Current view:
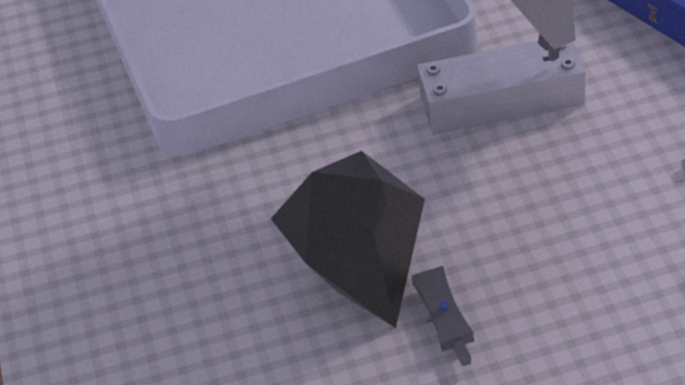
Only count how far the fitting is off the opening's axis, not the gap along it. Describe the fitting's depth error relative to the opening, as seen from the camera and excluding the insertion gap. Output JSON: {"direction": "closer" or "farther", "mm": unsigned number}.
{"direction": "closer", "mm": 4.8}
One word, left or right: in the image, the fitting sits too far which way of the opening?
right
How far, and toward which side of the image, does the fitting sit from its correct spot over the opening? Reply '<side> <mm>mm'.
right 2.1mm
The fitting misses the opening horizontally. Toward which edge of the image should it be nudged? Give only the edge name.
left
